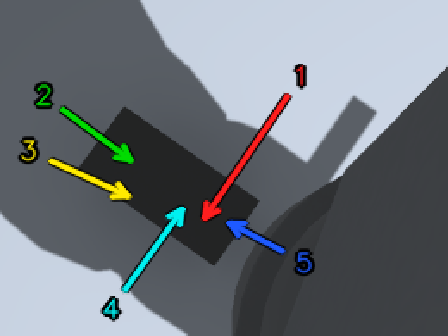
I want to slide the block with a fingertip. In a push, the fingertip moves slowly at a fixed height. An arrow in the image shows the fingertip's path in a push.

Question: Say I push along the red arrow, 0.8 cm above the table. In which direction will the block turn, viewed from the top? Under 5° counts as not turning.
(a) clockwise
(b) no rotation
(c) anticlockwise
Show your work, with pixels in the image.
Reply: The push goes from [287, 96] to [204, 218].
In the image, it goes mostly down.
The center of mass is at [172, 189].
The push's line passes right of the center of mass.
Pushing down, right of the center of mass, turns it clockwise.
Answer: a
